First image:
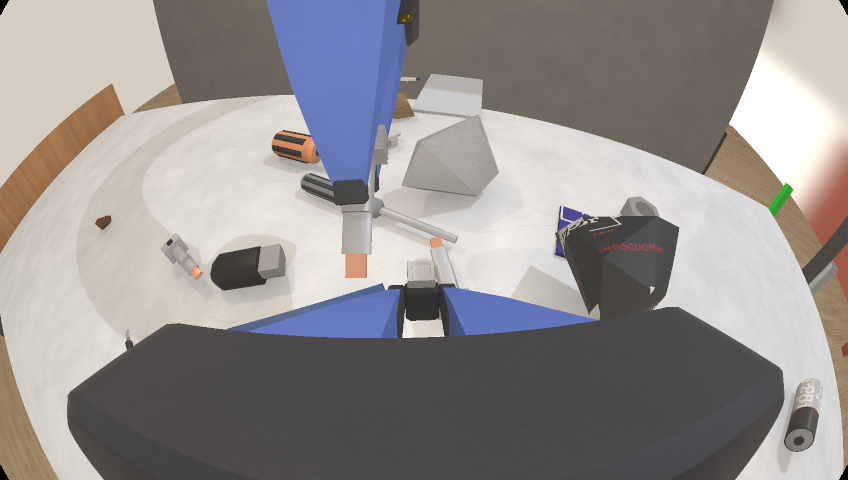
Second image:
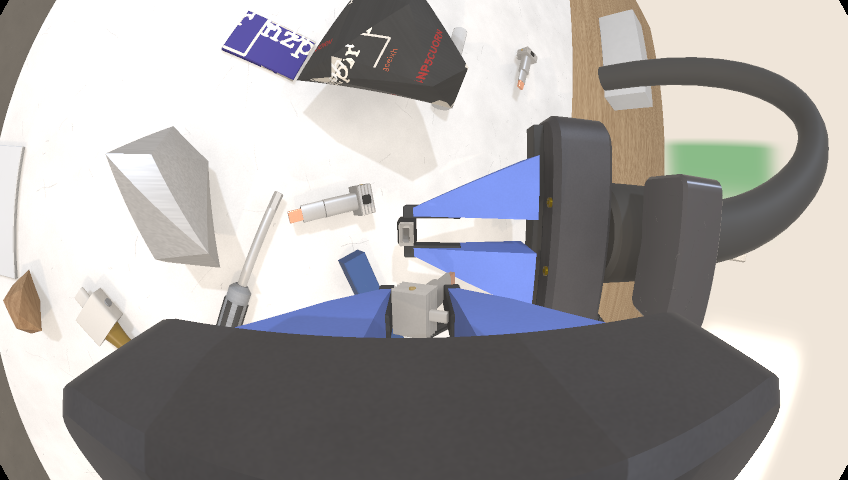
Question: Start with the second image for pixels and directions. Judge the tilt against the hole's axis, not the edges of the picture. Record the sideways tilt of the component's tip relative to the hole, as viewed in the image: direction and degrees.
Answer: Right, 24°

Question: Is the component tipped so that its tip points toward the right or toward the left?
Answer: Its tip points toward the right.

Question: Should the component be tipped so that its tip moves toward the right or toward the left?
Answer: Its tip should move toward the left.

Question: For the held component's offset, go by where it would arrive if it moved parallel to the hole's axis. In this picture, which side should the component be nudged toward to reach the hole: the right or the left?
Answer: It should be nudged toward the left.

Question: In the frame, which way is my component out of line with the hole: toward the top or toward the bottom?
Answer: bottom

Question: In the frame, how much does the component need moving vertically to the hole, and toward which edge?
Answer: 20.8 mm, toward the top edge

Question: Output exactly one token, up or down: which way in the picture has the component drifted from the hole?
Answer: down

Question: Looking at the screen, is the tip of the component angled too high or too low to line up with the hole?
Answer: Too low

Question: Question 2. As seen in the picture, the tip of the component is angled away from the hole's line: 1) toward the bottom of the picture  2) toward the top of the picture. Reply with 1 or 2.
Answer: 1

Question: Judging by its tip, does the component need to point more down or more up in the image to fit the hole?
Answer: up
